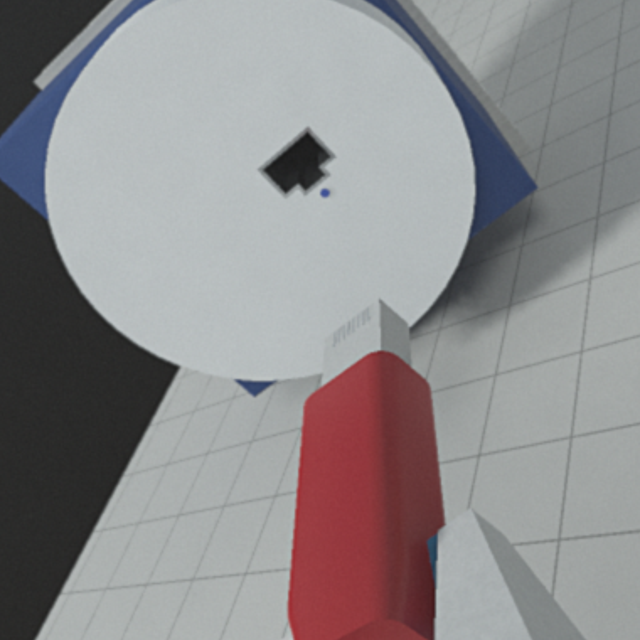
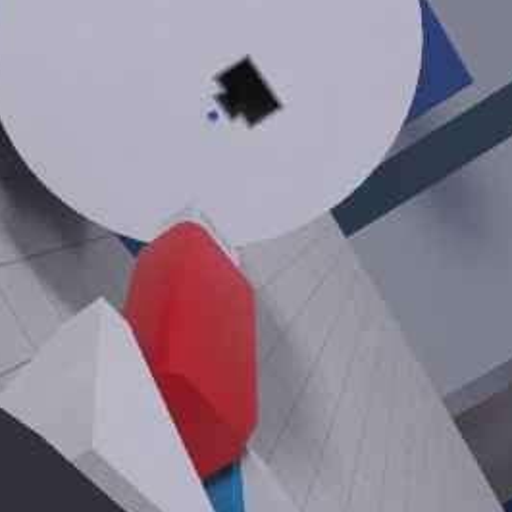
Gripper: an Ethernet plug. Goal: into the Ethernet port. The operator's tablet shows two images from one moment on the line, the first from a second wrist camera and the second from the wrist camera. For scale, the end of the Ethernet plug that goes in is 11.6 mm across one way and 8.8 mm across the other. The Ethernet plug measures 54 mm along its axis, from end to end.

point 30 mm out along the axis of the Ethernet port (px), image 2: (262, 149)
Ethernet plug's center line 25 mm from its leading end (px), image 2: (192, 309)
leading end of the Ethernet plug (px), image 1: (365, 330)
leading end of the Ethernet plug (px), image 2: (199, 238)
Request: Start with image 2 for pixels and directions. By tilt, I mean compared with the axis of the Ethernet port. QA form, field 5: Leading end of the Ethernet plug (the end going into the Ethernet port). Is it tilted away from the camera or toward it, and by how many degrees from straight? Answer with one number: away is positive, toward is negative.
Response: 5°
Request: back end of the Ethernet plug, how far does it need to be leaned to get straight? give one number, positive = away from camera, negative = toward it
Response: +5°
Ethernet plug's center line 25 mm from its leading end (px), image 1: (367, 449)
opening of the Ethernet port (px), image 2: (248, 92)
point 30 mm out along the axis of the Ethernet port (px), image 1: (298, 231)
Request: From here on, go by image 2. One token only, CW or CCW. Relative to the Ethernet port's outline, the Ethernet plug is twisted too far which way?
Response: CCW
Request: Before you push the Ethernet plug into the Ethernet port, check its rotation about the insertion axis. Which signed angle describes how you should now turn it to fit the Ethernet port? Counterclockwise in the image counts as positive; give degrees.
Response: -4°
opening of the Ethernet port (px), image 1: (296, 163)
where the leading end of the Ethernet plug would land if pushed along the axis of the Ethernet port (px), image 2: (193, 134)
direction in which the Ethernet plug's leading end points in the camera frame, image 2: [0.07, -0.35, 0.94]
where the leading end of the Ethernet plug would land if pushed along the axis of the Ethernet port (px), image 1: (346, 207)
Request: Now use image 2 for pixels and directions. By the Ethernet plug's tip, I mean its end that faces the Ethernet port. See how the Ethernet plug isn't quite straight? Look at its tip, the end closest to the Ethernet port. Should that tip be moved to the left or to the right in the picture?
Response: Left
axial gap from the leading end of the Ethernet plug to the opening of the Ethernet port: 45 mm
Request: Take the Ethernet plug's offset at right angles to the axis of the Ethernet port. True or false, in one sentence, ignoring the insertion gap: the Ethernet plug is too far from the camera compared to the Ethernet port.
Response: True, it is too far from the camera.
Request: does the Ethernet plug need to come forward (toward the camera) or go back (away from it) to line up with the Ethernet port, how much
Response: forward, 7 mm
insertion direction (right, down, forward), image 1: [-0.02, -0.47, 0.88]
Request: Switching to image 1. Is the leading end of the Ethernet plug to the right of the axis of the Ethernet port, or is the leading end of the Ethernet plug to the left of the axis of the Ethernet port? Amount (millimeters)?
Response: right, 9 mm
